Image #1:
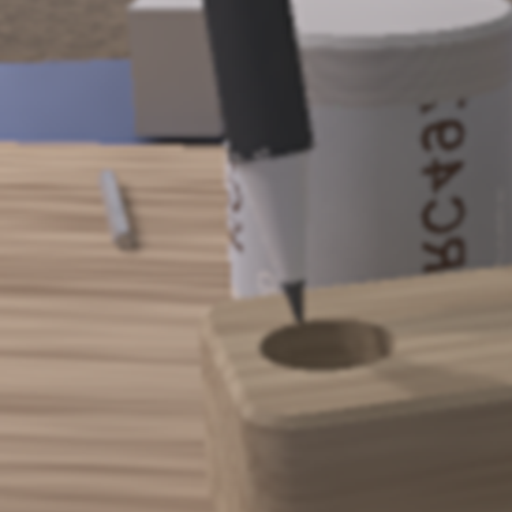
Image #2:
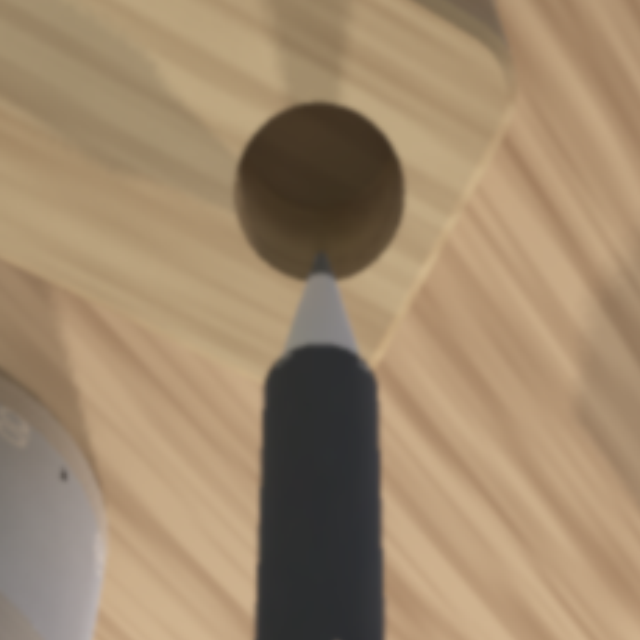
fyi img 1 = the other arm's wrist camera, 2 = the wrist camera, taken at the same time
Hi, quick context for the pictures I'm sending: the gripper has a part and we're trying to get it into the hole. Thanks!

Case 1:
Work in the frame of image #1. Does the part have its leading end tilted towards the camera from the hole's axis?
Yes
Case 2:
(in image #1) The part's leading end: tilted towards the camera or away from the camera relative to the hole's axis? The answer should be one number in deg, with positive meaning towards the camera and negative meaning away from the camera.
10
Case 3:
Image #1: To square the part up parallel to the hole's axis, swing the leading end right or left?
Left
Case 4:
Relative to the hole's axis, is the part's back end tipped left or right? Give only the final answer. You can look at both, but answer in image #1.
Left
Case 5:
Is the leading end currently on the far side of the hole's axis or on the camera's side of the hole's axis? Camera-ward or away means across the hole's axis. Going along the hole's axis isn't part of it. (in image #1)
Far side
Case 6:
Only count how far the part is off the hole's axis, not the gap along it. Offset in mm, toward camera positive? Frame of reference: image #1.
-4.8 mm
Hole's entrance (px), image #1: (328, 344)
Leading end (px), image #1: (299, 321)
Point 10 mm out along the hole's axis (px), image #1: (326, 282)
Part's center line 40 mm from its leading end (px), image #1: (257, 66)
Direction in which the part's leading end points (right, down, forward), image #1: [0.15, 0.98, 0.14]
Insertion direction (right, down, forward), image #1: [0.00, 0.96, 0.29]
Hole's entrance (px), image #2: (319, 196)
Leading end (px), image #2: (321, 256)
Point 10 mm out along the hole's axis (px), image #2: (320, 227)
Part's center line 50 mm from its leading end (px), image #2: (320, 536)
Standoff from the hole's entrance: 2.1 mm
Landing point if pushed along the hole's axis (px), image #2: (321, 249)
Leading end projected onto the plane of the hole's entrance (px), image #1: (300, 333)
